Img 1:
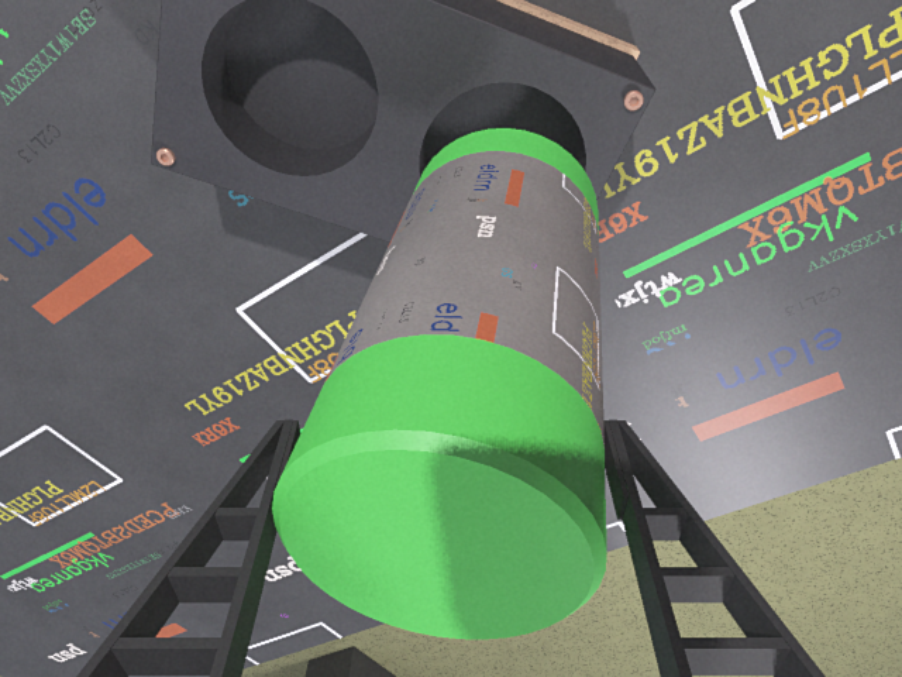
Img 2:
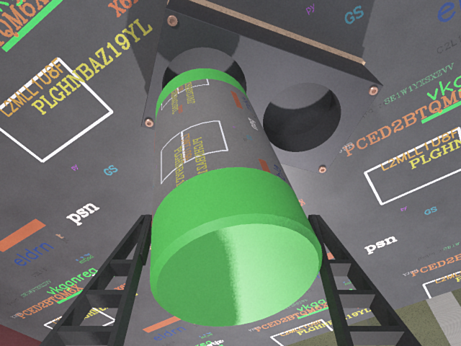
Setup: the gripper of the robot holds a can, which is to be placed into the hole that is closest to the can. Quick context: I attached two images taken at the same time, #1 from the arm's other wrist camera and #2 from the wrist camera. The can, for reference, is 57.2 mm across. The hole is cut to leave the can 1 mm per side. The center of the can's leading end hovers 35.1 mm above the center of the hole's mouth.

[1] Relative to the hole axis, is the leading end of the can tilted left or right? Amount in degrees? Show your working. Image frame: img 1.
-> Leading end at (504, 215)
50 mm back along its center line: (484, 308)
If it were straight, that would be at (508, 306)
The difference has a component of 23.9 px left
At about 3.97 px/mm, that's 23.9 / 3.97 = 6.0 mm
Its rear end leans asin(6.0 / 50) = 7° that way, so its leading end points right
Final answer: 7 deg right
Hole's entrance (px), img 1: (501, 168)
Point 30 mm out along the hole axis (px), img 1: (503, 205)
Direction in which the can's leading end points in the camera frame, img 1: [0.16, -0.62, 0.77]
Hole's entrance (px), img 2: (204, 90)
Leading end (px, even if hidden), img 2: (203, 113)
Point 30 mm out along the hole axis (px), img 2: (203, 110)
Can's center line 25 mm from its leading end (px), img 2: (207, 133)
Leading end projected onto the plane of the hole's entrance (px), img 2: (204, 89)
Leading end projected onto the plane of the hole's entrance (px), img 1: (502, 170)
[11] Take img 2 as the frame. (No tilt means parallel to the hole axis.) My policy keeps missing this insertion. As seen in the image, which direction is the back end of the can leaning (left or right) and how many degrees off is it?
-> Right, 7 degrees
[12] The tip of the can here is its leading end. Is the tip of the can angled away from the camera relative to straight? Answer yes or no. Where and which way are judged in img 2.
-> yes
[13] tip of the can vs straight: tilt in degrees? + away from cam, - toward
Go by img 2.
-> +2°
